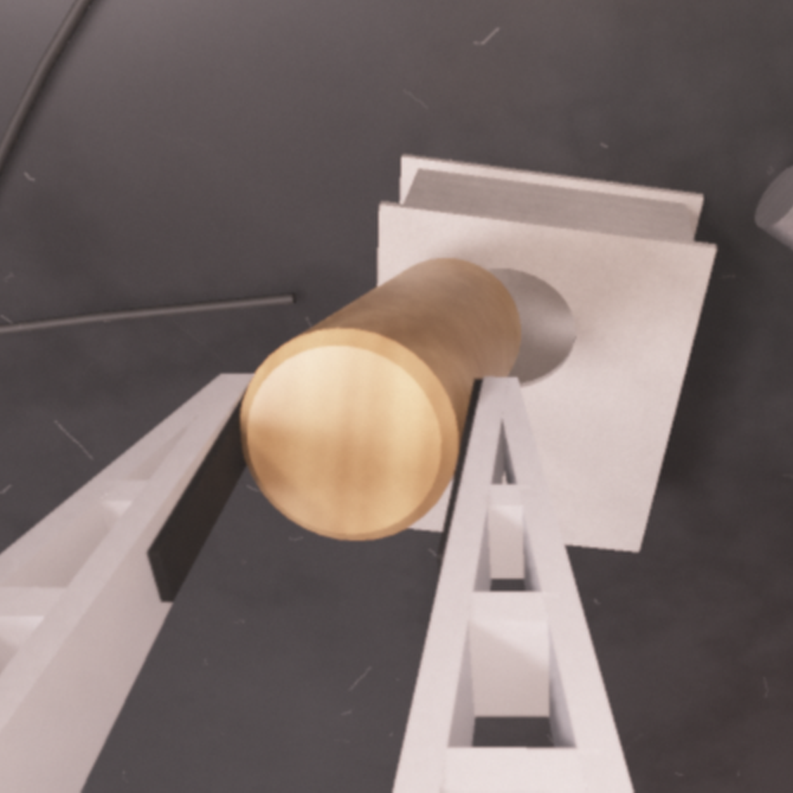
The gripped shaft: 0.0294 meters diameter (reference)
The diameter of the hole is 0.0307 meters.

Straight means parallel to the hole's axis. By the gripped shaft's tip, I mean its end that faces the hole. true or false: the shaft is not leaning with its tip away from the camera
false

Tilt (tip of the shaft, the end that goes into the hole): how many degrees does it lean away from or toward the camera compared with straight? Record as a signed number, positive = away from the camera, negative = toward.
20°

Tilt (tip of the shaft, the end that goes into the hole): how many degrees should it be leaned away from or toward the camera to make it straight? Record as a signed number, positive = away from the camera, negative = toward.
-20°

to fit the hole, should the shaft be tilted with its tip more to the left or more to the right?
left

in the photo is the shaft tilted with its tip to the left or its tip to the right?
right

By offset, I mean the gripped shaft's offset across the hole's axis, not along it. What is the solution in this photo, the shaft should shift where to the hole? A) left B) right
B

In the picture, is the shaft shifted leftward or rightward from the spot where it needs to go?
It's shifted leftward.

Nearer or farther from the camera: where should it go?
farther

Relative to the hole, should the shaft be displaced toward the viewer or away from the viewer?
Away from the viewer
